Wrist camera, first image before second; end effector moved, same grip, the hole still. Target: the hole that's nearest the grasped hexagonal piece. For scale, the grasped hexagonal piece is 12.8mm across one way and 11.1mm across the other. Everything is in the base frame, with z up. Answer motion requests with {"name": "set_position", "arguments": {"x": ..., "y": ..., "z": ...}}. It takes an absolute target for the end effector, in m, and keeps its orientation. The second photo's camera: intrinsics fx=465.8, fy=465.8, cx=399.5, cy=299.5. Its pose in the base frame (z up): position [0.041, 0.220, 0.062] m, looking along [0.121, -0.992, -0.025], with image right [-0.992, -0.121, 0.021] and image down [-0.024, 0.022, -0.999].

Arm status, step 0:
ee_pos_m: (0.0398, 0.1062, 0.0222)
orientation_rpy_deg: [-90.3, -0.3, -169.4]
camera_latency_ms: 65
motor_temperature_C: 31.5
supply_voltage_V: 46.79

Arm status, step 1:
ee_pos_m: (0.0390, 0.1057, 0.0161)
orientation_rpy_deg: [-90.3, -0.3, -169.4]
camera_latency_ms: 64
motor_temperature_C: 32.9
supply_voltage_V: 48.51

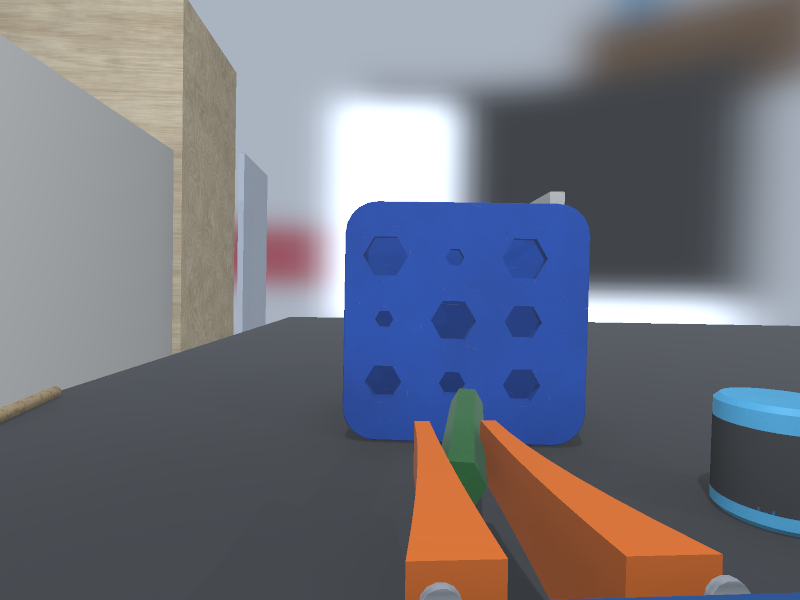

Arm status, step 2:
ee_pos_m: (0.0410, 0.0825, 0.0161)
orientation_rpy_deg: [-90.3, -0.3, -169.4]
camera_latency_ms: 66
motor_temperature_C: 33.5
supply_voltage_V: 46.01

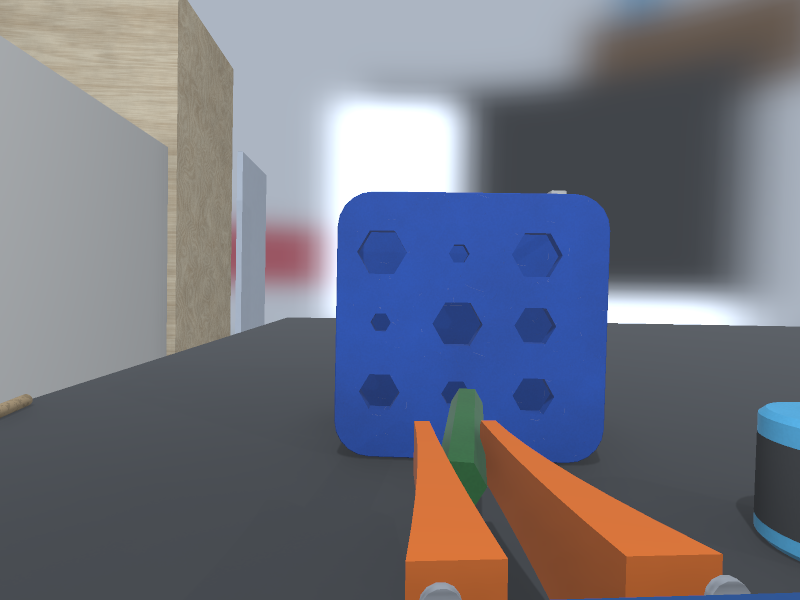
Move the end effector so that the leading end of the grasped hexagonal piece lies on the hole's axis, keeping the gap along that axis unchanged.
{"name": "set_position", "arguments": {"x": 0.0441, "y": 0.0828, "z": 0.0156}}
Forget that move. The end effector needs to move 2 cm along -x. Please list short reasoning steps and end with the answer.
Now at (0.0410, 0.0825, 0.0161)
Move by (-0.0200, 0.0000, 0.0000)
x: 0.0410 - 0.0200 = 0.0210
y: 0.0825 + 0.0000 = 0.0825
z: 0.0161 + 0.0000 = 0.0161
=> {"name": "set_position", "arguments": {"x": 0.0210, "y": 0.0825, "z": 0.0161}}
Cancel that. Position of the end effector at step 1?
(0.0390, 0.1057, 0.0161)
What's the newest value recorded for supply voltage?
46.01 V
